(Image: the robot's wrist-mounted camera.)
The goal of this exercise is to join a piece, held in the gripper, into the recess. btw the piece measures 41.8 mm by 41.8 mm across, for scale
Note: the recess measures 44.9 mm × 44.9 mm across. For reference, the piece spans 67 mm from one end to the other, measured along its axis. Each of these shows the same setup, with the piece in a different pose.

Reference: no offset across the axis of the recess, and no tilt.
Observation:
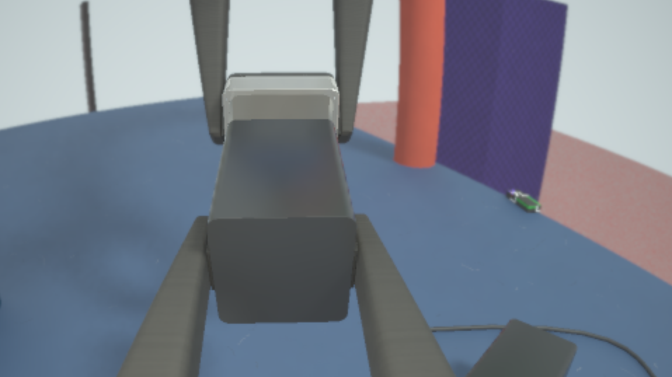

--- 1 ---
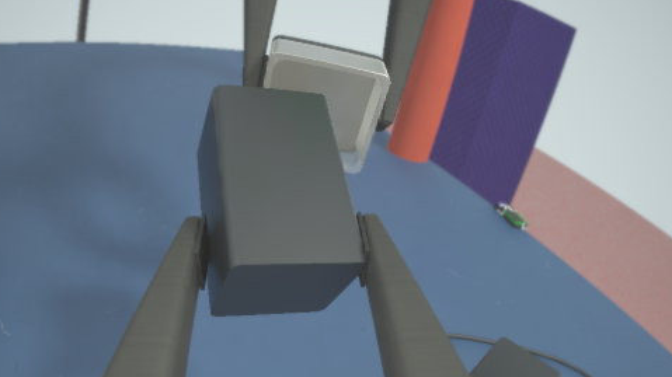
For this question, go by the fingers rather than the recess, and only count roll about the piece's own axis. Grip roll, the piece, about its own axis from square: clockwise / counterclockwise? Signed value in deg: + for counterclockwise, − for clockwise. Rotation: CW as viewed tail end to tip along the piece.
-16.6
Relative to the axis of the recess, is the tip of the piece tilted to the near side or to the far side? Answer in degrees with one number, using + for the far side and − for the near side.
-21.9
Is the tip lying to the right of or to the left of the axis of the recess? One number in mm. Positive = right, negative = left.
-23.3
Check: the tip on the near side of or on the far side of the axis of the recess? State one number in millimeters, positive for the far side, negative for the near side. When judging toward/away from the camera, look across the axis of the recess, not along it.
-4.7

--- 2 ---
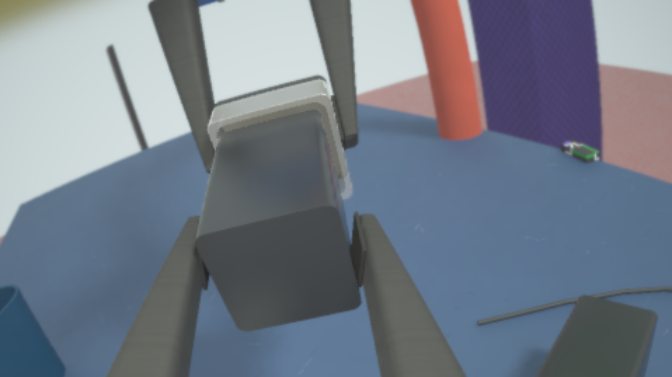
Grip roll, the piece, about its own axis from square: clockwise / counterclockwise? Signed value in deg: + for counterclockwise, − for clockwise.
15.3
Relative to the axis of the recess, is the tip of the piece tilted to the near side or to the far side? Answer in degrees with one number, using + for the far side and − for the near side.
0.0
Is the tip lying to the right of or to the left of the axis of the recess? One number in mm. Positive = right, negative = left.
-0.7
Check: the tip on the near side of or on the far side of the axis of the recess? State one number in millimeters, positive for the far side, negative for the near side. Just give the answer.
0.9

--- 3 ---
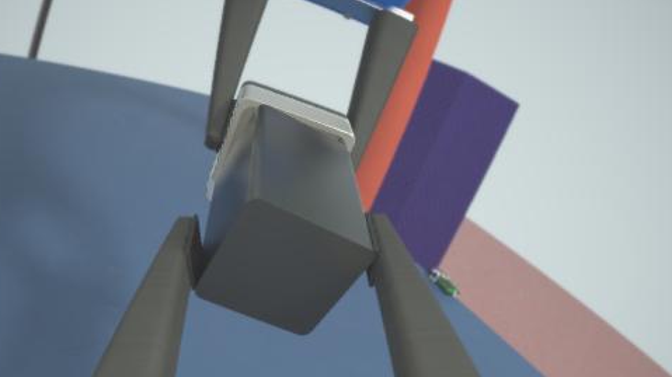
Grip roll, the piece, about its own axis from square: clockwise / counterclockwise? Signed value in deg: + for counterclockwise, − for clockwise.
-29.9
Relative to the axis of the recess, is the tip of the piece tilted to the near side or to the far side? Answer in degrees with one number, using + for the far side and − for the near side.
-1.8
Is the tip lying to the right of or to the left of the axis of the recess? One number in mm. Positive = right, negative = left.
1.1
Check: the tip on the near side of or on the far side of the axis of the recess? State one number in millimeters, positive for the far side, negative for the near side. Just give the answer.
-2.8

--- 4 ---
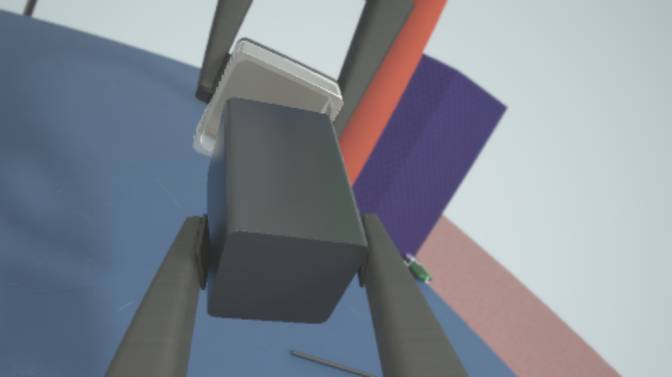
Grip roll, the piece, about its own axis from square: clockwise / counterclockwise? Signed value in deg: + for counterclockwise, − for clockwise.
-16.1
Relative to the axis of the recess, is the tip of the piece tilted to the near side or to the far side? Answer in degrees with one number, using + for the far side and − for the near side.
-10.4
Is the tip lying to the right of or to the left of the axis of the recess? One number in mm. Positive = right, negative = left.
1.2
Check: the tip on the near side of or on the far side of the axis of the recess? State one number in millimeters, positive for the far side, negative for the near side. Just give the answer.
3.1

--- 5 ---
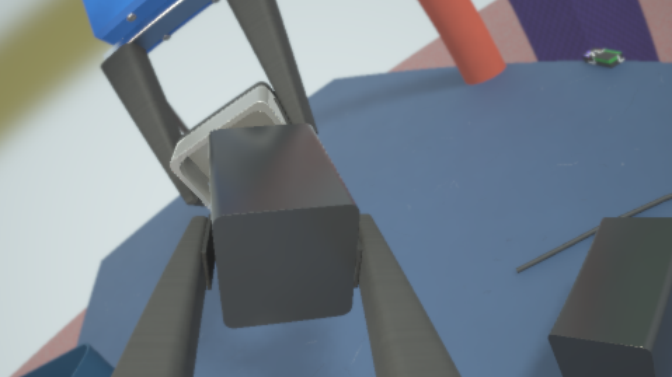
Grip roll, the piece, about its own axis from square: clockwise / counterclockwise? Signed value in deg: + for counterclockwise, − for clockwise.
0.4
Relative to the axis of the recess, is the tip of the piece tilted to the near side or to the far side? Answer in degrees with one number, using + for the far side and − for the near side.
5.4
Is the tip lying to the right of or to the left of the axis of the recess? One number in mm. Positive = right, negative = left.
5.4
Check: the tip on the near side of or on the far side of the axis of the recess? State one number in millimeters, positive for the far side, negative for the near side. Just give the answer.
-3.6

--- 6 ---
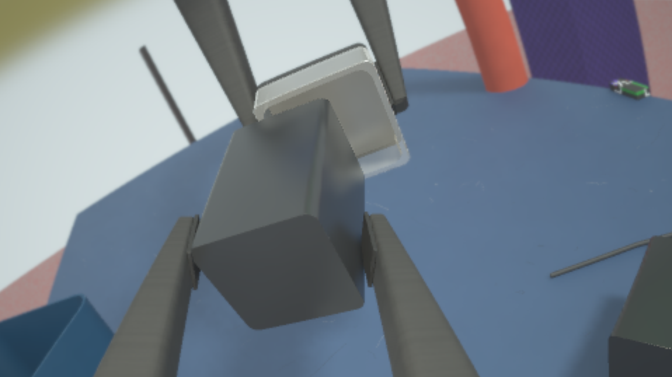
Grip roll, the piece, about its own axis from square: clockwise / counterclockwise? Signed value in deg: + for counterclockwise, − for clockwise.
26.2
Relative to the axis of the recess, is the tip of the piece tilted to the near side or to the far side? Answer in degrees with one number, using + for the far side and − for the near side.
-2.7
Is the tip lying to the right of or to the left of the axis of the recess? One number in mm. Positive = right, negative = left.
-14.9
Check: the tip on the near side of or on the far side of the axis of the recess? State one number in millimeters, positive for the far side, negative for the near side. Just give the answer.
6.2

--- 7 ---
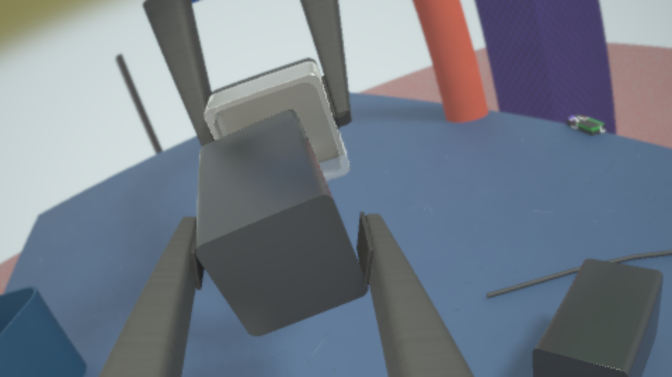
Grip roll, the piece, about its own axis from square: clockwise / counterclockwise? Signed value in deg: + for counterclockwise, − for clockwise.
21.5
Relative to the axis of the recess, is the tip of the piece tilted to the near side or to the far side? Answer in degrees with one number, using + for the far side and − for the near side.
2.3
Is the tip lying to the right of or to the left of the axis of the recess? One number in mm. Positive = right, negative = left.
-5.2
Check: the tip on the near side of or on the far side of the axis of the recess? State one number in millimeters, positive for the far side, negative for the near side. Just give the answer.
6.4
